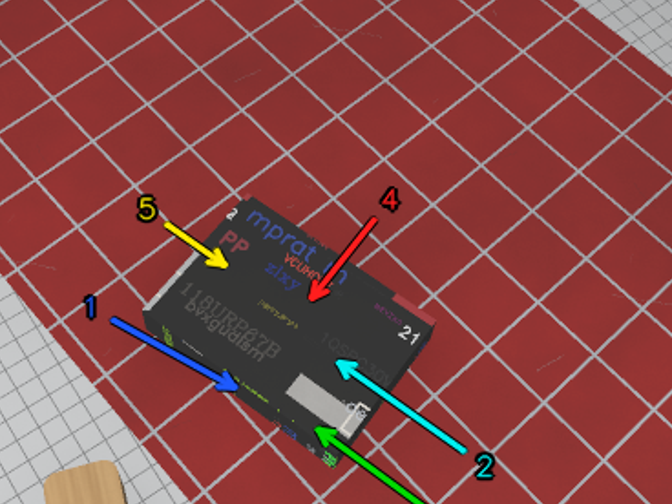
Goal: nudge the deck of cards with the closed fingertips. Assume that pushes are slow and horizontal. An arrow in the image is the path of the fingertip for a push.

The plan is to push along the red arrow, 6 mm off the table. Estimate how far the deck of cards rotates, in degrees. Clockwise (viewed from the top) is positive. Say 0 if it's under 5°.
0

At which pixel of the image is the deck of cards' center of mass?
[288, 324]

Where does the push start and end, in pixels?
From [374, 219] to [312, 298]
